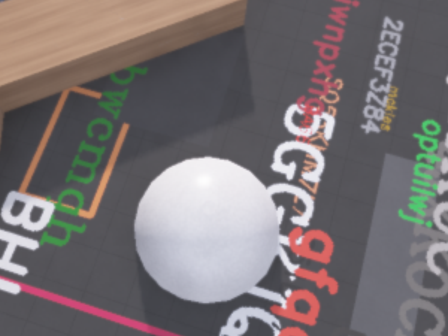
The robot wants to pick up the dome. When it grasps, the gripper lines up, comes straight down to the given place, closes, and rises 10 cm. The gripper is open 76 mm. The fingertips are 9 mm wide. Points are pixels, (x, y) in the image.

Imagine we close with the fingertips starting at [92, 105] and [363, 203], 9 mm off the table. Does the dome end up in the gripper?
No
